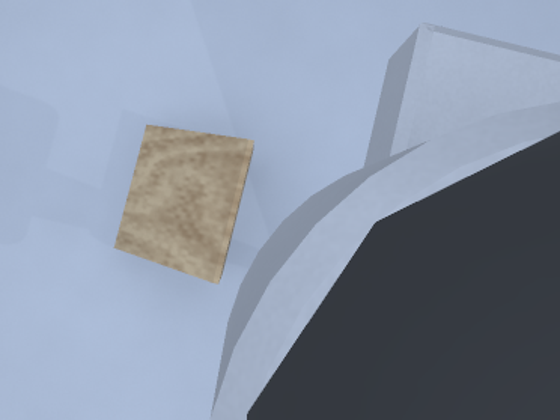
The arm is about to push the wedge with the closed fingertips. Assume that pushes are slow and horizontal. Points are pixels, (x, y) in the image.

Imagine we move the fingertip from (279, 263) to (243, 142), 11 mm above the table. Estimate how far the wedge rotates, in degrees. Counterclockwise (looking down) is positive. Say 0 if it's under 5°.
11
